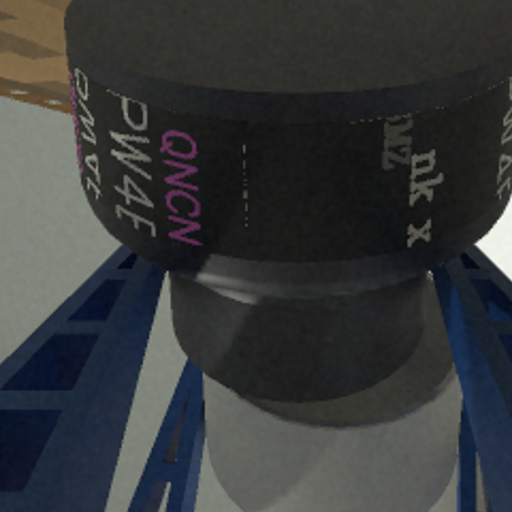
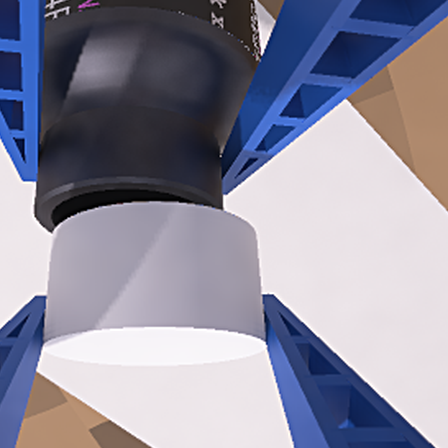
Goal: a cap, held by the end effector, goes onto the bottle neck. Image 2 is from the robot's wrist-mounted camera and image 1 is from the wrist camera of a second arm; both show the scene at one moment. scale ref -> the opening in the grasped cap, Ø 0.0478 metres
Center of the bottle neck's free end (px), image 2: (129, 220)
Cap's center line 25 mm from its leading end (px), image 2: (154, 344)
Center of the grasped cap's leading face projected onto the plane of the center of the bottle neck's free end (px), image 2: (154, 224)
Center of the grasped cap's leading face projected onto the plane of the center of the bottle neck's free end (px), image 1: (333, 300)
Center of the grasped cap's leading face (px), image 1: (333, 318)
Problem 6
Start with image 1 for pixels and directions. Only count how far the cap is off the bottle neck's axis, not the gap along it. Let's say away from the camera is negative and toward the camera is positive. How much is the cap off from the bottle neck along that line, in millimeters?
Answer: -2 mm
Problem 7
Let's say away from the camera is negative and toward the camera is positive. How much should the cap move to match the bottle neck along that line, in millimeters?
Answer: +2 mm
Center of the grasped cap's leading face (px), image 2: (154, 240)
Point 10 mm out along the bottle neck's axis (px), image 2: (128, 259)
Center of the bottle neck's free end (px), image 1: (298, 305)
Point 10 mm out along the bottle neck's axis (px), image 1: (298, 348)
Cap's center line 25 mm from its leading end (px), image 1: (331, 419)
